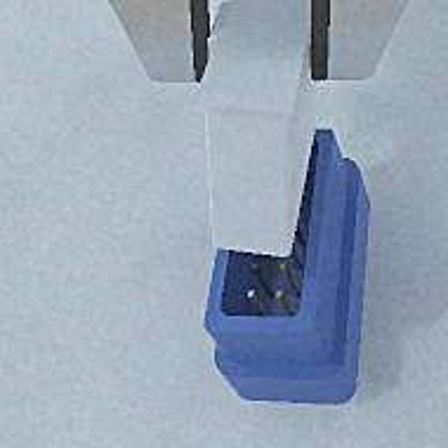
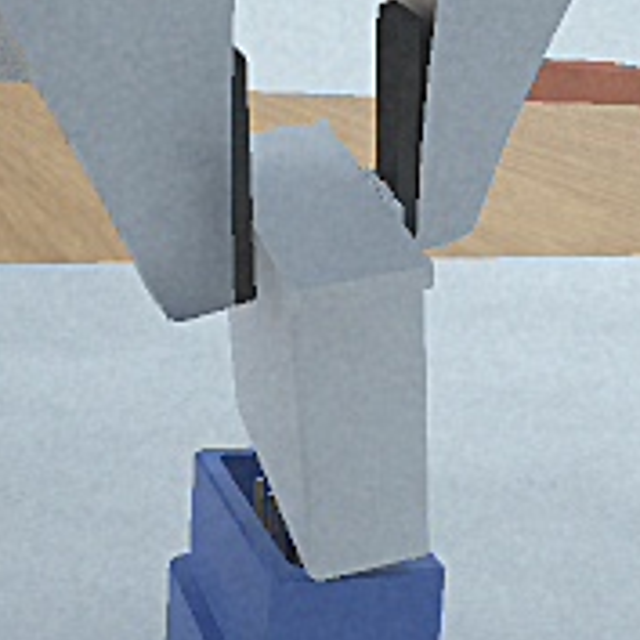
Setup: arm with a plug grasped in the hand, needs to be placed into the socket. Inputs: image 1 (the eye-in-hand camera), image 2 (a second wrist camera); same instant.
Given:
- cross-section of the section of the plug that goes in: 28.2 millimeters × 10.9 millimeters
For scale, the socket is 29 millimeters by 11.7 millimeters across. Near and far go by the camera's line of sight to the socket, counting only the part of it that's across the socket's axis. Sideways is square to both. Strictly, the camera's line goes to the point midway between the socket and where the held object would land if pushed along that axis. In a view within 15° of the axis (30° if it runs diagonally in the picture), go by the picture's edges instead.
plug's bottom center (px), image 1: [268, 179]
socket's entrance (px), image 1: [271, 222]
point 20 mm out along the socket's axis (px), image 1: [235, 150]
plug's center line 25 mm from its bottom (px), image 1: [267, 45]
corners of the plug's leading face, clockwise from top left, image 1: [249, 112], [317, 120], [290, 259], [211, 248]
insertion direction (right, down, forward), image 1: [0.23, 0.63, 0.74]
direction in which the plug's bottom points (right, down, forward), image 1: [0.00, 0.80, 0.60]
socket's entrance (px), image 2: [309, 502]
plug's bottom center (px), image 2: [326, 473]
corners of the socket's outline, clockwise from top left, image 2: [216, 454], [323, 450], [418, 559], [290, 568]
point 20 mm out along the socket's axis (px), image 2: [322, 300]
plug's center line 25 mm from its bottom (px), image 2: [311, 235]
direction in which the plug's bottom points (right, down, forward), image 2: [0.04, 0.89, 0.45]
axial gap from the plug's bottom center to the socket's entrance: 4.6 mm
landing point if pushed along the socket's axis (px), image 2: [322, 520]
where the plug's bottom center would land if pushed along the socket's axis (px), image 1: [275, 195]

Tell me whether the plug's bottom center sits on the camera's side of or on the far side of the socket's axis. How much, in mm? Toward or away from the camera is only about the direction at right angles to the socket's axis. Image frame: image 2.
camera's side, 4.3 mm

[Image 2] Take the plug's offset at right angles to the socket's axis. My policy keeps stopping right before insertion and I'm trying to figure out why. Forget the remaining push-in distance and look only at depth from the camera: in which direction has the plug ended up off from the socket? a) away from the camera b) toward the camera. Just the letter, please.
b

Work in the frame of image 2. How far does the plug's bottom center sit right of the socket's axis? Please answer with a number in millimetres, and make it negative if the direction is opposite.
1.4

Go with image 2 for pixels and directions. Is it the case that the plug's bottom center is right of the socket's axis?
yes

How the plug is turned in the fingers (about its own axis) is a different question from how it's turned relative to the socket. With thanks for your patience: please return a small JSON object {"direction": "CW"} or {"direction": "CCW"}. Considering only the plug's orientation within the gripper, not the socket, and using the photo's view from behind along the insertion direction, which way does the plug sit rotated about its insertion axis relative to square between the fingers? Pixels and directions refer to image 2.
{"direction": "CW"}

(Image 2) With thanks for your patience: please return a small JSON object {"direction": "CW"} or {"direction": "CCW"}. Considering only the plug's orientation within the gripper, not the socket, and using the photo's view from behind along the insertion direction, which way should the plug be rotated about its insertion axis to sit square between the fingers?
{"direction": "CCW"}

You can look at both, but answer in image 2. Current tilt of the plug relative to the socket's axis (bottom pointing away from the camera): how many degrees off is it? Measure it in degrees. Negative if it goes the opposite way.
18

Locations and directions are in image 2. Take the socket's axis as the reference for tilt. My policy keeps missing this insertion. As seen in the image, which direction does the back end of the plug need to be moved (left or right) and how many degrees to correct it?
Right, 6 degrees

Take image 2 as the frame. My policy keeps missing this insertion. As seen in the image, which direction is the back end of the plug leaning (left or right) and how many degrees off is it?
Left, 6 degrees

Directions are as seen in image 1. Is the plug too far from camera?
Yes

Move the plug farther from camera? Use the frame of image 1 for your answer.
No
